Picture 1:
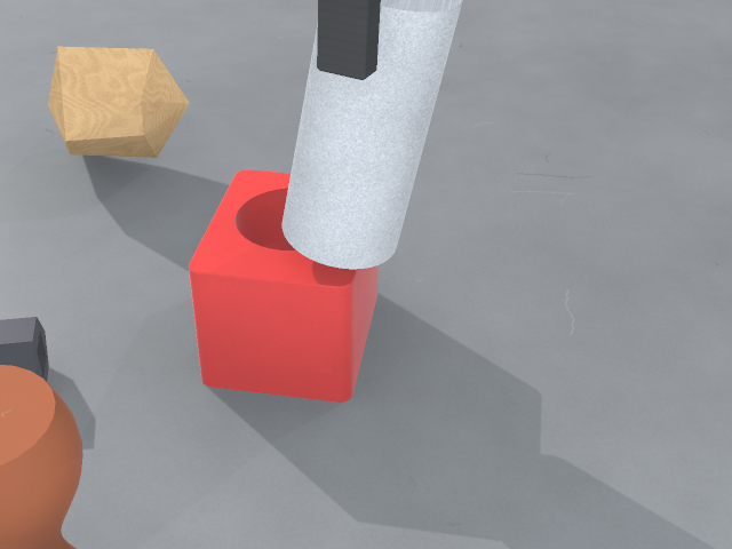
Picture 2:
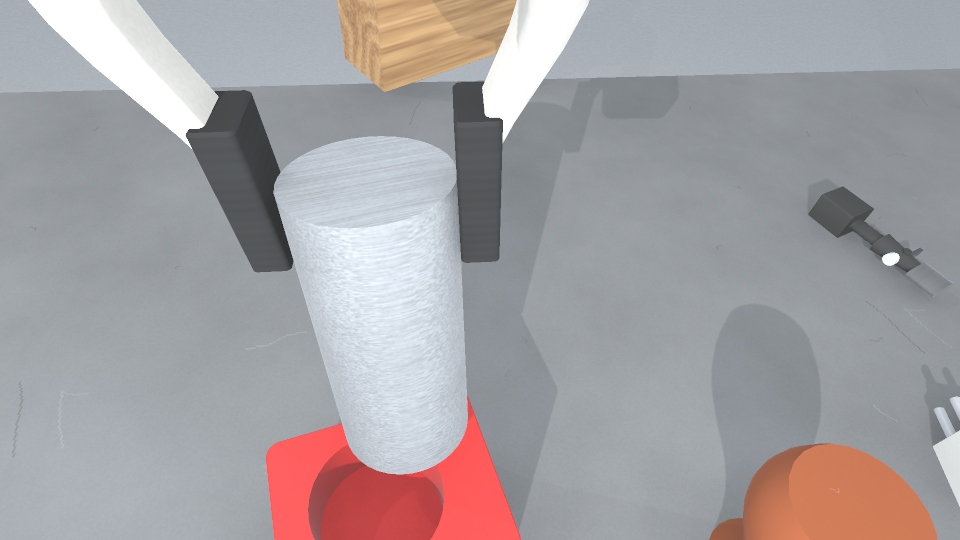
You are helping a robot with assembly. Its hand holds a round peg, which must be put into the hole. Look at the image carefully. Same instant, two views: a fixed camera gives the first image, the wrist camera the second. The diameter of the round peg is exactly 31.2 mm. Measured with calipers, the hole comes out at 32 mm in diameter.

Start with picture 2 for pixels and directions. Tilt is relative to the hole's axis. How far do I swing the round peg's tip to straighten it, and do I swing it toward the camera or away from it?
10°, away from the camera
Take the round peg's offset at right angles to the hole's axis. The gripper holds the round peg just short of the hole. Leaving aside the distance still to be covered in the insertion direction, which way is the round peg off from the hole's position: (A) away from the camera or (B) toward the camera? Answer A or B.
A
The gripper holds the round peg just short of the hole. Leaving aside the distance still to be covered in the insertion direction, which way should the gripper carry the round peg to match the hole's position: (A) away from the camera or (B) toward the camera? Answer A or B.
B
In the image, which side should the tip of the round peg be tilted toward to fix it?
Left
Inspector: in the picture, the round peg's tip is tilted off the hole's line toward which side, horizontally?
Right
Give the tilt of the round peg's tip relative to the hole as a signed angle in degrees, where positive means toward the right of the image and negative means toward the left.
+2°
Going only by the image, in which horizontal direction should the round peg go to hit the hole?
Leftward
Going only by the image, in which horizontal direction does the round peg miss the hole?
Rightward
